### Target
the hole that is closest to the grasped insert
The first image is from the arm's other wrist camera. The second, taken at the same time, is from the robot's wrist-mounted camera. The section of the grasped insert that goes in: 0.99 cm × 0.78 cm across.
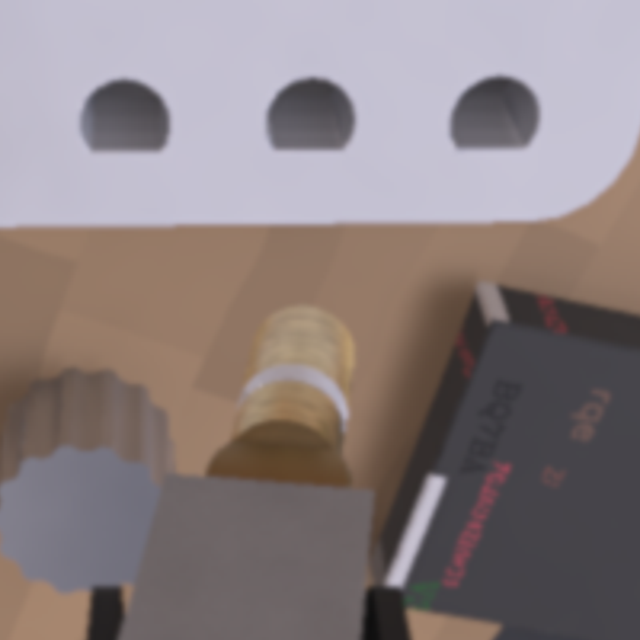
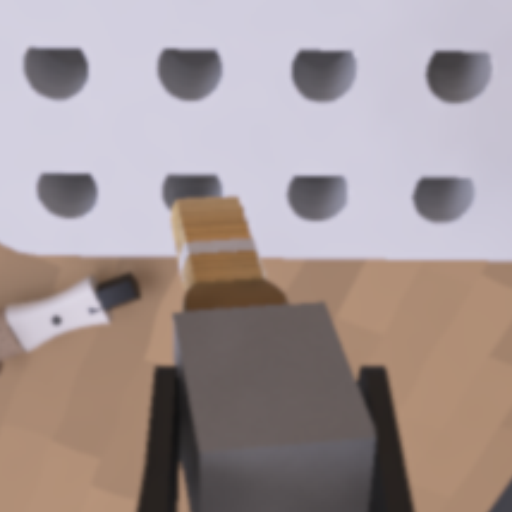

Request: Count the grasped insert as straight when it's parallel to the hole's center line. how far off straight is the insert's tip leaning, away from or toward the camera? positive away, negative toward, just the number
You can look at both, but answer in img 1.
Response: +3°
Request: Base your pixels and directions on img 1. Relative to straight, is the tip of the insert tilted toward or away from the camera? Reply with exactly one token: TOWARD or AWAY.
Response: AWAY
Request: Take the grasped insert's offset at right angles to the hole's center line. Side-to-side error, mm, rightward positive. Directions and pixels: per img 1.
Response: -5.0 mm
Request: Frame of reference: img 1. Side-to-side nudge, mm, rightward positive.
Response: 5.0 mm
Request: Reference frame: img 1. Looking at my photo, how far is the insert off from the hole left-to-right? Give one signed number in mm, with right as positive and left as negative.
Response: -5.0 mm
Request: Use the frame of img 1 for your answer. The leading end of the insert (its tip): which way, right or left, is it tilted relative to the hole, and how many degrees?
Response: Right, 9°
